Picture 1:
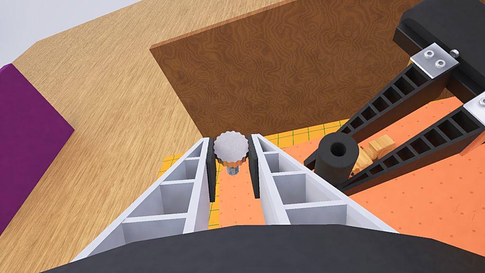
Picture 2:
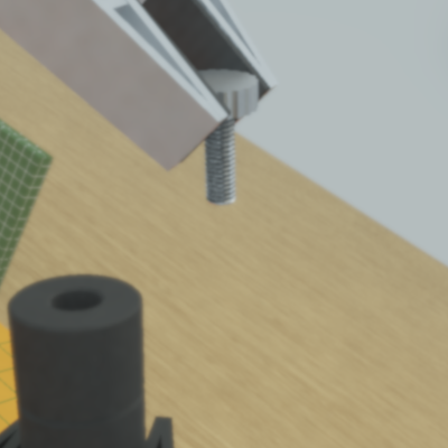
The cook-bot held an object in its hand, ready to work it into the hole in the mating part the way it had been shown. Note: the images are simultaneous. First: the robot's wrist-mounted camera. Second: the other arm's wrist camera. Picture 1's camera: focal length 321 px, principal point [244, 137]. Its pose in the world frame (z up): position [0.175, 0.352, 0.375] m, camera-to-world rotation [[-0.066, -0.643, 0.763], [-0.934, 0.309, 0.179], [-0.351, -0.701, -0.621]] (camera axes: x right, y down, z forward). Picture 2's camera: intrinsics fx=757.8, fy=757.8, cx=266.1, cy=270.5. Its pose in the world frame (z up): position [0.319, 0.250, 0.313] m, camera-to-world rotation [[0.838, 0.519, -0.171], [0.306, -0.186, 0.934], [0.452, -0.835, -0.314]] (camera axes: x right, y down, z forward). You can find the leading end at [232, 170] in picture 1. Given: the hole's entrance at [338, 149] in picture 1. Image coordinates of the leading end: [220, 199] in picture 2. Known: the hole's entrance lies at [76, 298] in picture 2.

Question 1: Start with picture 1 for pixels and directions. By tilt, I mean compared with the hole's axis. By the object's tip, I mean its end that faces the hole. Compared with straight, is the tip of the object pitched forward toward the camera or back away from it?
The tip is pitched forward toward the camera.

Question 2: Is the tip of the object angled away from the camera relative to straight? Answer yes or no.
no

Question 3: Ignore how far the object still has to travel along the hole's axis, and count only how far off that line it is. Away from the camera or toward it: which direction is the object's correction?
Away from the camera.

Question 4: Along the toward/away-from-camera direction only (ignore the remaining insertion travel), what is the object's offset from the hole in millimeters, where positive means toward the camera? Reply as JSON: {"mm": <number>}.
{"mm": 9.2}

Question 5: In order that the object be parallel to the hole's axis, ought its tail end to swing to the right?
no

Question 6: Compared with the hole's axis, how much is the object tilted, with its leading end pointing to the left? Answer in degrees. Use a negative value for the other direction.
7
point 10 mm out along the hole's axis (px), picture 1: [341, 139]
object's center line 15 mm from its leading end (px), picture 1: [231, 155]
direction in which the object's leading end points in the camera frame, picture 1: [0.00, 0.49, 0.87]
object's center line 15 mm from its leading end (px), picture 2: [219, 126]
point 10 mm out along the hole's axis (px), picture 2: [72, 231]
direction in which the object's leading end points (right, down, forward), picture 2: [-0.01, 0.86, 0.51]
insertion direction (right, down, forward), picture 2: [-0.04, 0.92, 0.39]
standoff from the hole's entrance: 0.5 mm
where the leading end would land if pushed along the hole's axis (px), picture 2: [220, 201]
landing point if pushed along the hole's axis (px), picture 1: [233, 170]

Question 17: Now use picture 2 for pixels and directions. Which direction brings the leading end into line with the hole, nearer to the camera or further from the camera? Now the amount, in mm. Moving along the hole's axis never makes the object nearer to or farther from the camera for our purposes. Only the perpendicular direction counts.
43.6 mm nearer

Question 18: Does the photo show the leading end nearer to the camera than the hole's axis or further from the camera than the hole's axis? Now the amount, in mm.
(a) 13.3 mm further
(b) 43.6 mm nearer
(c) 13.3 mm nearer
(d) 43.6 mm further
d
